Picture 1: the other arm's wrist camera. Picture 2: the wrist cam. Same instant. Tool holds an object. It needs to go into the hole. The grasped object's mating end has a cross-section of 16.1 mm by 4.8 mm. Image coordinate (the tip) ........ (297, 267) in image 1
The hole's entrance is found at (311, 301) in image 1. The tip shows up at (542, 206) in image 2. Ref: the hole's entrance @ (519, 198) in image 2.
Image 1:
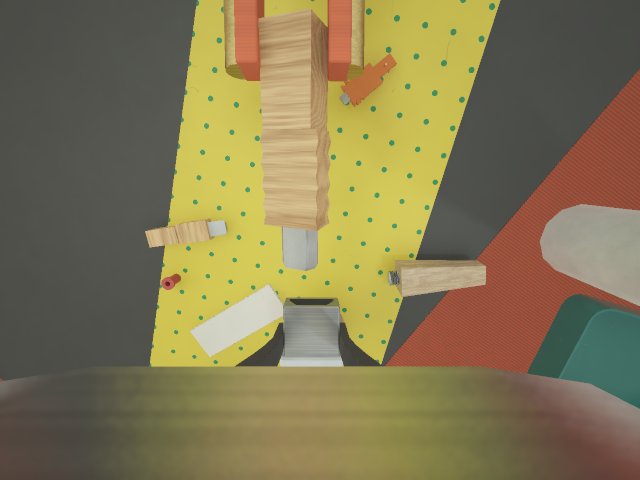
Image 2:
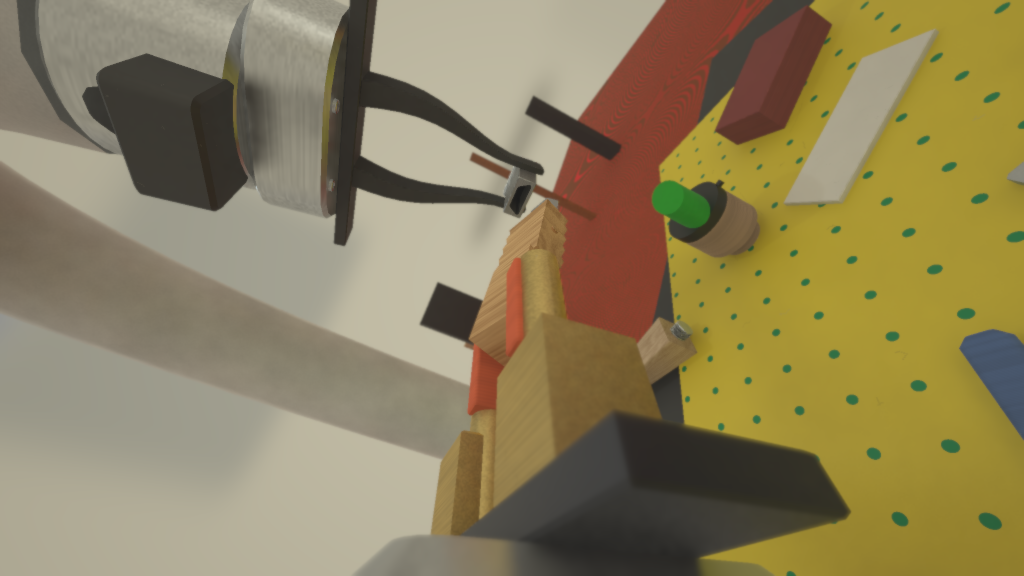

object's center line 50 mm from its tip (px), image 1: (296, 139)
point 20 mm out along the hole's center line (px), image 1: (311, 250)
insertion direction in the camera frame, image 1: [0.00, 0.99, 0.15]
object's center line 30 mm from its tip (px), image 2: (534, 239)
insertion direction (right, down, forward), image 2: [0.06, -0.66, 0.75]
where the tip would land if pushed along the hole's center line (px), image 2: (542, 196)
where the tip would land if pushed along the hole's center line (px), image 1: (297, 292)
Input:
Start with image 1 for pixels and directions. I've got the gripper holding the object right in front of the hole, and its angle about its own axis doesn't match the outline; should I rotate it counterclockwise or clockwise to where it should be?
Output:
Rotate it 22° counterclockwise.
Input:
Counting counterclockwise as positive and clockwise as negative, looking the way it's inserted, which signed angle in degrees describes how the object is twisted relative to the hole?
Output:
-22°
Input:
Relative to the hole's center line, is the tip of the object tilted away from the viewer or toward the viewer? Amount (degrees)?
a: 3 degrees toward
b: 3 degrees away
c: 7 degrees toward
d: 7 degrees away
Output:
d
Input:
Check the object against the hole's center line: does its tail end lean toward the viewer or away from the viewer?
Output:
toward
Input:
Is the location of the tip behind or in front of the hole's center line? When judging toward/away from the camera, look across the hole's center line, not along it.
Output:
behind
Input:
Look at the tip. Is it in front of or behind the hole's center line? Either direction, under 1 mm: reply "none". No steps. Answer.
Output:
behind
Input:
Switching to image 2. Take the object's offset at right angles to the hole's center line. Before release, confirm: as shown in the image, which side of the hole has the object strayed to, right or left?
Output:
Right
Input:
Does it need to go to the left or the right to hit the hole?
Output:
left
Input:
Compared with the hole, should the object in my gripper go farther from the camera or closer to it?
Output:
It should go farther from the camera.
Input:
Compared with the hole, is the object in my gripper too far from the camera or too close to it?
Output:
It's too close to the camera.
